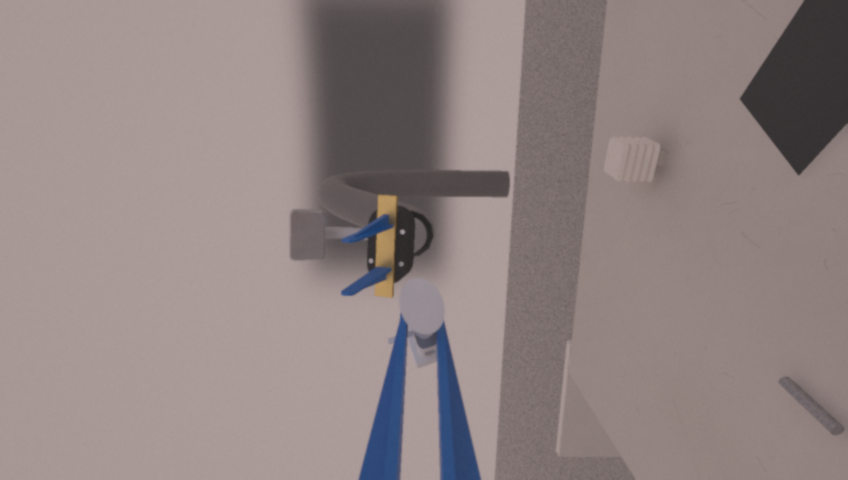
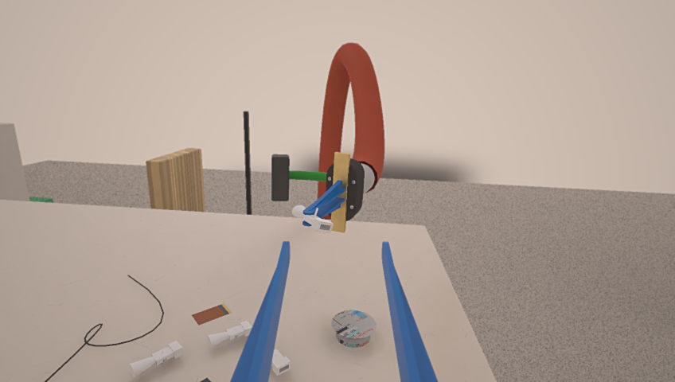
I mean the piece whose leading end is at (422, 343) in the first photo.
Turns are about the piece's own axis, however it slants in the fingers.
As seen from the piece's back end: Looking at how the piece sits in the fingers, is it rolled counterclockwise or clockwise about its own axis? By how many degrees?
counterclockwise, 19 degrees
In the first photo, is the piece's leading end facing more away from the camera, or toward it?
away
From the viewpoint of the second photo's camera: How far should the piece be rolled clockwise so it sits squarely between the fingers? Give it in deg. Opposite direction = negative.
-19
